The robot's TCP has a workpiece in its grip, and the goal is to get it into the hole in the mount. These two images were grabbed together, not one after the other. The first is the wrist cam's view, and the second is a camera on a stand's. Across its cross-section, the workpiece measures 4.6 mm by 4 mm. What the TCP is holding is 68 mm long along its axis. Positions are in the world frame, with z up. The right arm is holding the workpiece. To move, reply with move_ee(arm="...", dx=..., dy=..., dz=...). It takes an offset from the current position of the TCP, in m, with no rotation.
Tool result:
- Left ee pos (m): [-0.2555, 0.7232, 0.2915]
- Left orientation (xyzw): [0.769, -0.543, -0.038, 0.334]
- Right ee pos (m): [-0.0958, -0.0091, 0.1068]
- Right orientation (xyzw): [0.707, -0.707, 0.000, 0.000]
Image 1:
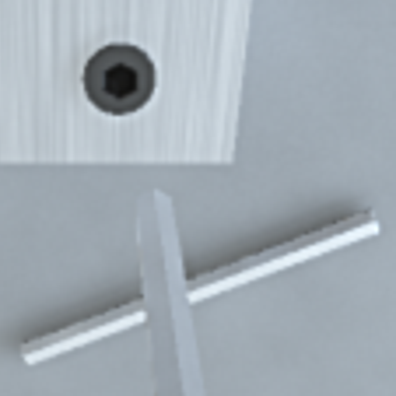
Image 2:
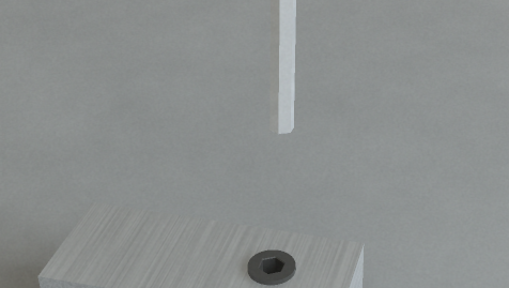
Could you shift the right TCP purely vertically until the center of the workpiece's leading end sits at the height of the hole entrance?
move_ee(arm="right", dx=0.0000, dy=0.0000, dz=-0.0326)
